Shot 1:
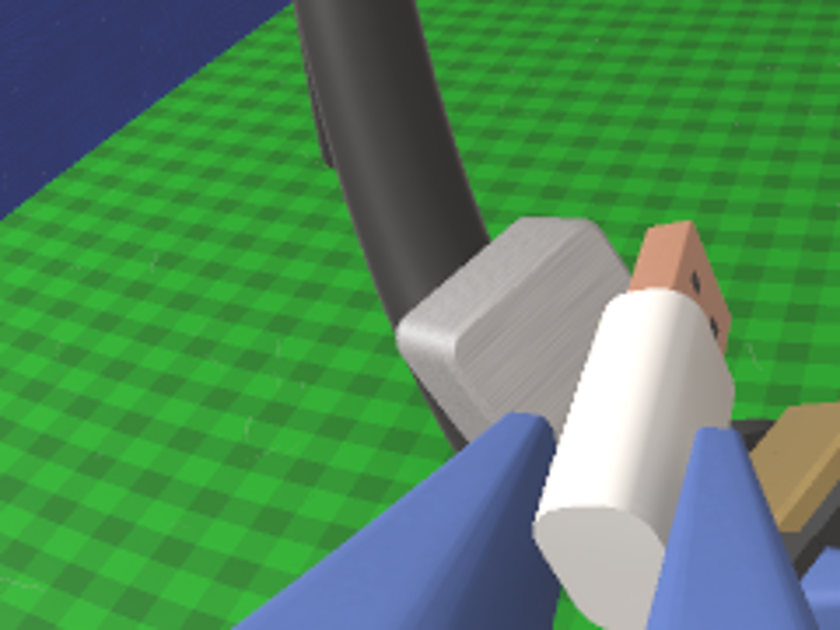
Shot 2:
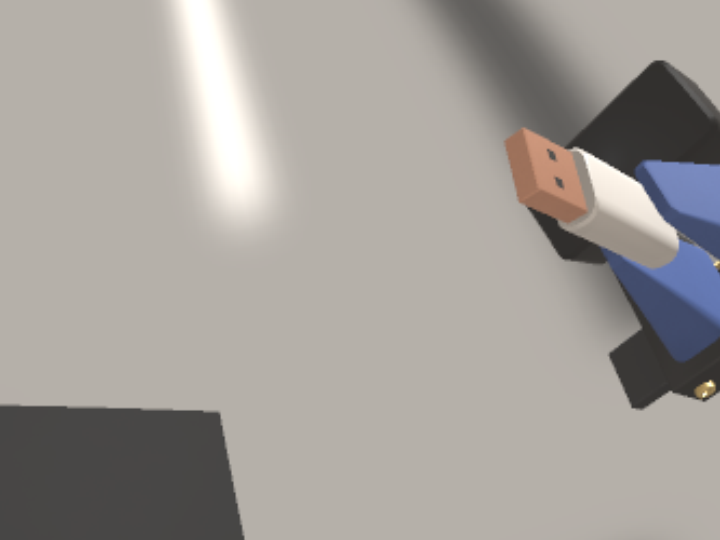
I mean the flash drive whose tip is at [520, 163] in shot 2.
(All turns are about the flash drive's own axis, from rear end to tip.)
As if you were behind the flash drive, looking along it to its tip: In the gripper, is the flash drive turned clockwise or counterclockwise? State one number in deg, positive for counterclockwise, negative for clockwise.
14
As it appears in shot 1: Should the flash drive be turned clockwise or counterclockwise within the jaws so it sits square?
Clockwise
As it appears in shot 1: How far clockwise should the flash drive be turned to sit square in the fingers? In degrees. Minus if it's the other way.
14
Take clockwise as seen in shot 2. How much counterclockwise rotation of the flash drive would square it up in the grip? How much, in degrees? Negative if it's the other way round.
14
